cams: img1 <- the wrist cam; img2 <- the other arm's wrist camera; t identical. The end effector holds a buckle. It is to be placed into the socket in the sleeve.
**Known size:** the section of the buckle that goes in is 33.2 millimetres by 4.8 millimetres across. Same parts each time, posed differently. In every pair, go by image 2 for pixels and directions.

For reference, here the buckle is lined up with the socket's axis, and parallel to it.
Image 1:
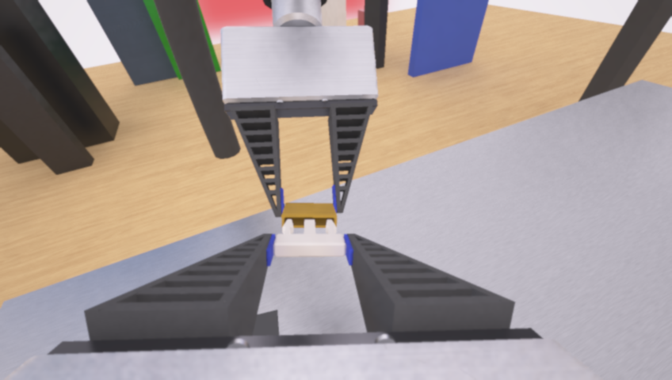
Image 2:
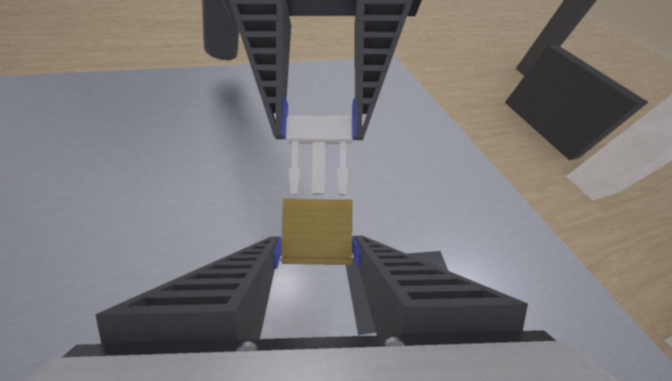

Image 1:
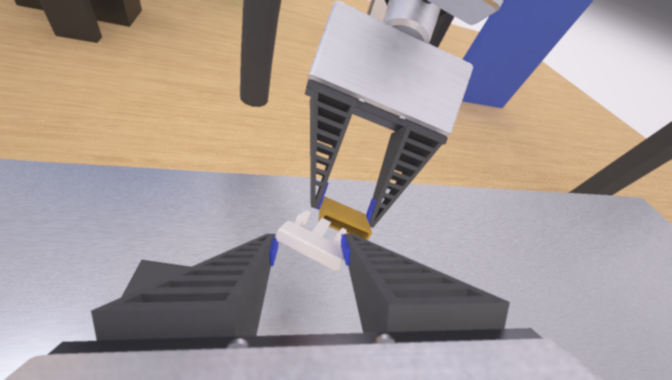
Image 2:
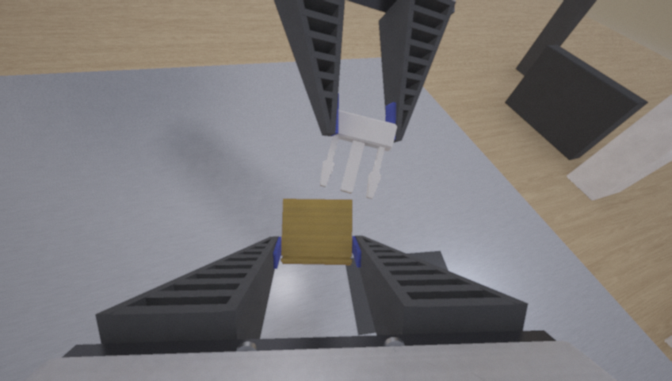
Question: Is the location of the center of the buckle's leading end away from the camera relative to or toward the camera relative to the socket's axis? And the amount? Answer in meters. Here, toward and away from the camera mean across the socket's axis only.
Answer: Away, 0.0007 m
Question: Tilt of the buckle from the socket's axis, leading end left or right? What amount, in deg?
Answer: Left, 14 deg
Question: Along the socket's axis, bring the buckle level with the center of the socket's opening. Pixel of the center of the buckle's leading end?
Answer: (346, 200)
